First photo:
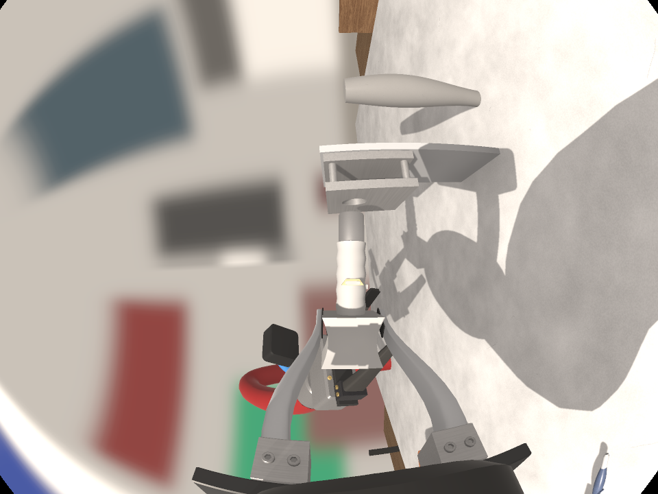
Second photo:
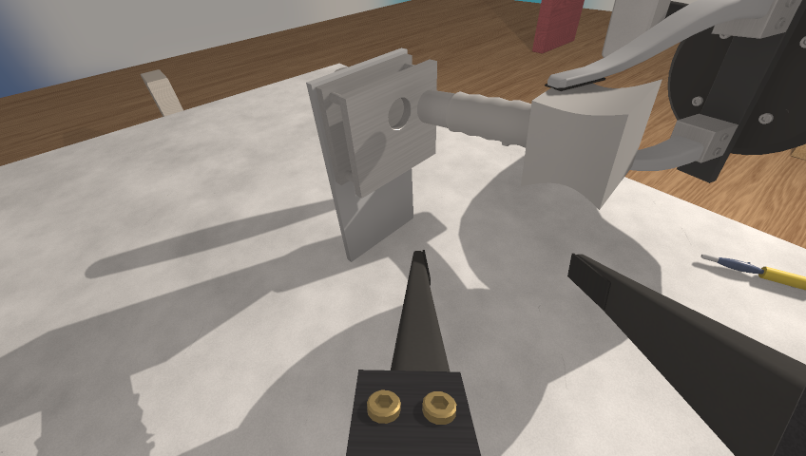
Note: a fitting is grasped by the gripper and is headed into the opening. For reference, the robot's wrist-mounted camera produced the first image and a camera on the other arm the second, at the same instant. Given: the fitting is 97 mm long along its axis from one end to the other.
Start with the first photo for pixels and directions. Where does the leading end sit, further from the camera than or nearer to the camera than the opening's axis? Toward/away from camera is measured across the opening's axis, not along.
nearer
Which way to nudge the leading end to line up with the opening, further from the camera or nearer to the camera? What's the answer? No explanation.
further
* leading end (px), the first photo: (351, 214)
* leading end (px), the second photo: (426, 106)
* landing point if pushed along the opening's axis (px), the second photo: (411, 101)
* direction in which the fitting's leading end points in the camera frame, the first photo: [0.02, -0.99, 0.17]
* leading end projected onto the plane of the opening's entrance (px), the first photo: (349, 198)
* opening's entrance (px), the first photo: (354, 202)
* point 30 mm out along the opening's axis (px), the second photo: (441, 130)
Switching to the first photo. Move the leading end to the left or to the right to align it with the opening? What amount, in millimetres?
2.9 mm right
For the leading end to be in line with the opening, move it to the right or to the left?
right
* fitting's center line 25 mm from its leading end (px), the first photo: (351, 251)
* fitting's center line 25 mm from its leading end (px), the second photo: (466, 113)
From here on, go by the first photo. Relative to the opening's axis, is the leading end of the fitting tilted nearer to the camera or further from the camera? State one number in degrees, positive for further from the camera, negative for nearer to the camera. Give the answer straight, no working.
4
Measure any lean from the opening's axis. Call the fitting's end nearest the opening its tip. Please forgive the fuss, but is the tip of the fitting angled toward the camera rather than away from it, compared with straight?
No
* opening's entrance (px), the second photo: (399, 114)
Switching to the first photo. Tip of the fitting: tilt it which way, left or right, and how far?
5° to the left
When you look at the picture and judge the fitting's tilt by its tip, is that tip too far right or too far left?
The tip is too far right.
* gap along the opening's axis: 11.1 mm
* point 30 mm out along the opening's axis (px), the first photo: (358, 243)
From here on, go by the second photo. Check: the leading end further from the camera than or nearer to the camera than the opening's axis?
further
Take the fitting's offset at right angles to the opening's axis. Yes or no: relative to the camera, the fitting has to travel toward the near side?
Yes
